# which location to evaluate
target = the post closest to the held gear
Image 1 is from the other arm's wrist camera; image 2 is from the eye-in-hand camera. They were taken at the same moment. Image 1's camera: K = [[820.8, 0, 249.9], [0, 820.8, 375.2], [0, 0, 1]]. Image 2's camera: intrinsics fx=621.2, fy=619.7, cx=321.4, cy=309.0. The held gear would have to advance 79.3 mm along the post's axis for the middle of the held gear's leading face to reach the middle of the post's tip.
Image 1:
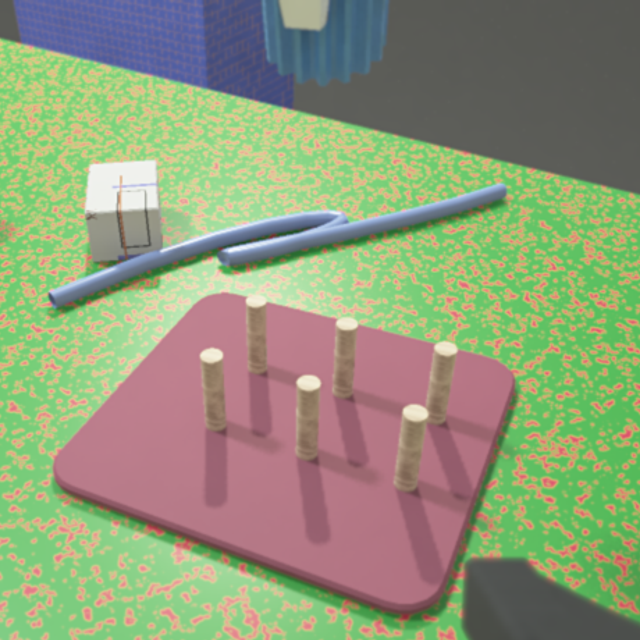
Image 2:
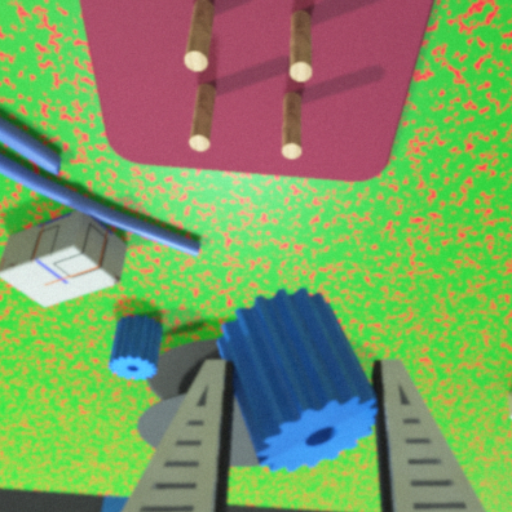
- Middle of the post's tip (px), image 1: [308, 382]
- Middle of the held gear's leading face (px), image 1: [325, 44]
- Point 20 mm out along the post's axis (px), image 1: [310, 316]
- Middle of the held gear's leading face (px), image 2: [275, 328]
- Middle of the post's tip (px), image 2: [300, 72]
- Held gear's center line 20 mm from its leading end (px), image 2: [313, 416]
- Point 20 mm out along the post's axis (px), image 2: [300, 122]
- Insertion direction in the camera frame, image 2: [-0.02, -0.83, 0.56]
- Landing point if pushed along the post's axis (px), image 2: [282, 72]
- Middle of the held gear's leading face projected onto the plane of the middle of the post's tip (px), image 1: [313, 370]

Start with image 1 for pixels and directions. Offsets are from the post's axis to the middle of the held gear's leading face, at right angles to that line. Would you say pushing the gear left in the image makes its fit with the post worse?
No

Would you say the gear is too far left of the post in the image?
No

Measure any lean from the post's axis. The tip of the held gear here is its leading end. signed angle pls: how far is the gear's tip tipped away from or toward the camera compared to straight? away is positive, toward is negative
+21°

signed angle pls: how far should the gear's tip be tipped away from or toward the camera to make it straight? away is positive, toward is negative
-21°

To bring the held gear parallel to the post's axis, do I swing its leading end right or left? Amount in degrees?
Left, 2°

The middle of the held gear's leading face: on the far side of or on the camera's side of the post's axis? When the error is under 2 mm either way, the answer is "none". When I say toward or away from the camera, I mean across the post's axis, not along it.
Far side
